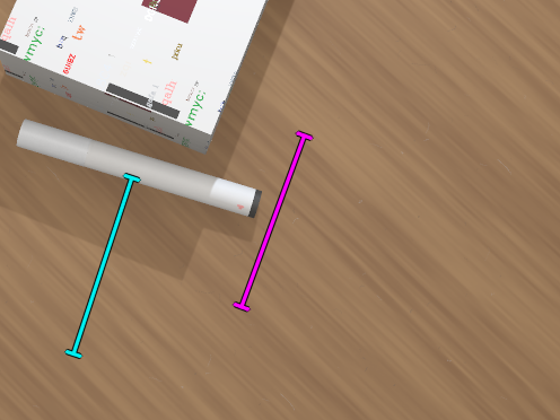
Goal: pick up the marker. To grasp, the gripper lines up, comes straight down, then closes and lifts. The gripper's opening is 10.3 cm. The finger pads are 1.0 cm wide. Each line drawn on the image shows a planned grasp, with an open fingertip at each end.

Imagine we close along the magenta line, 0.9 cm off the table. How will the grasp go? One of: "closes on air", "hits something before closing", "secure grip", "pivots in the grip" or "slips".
closes on air
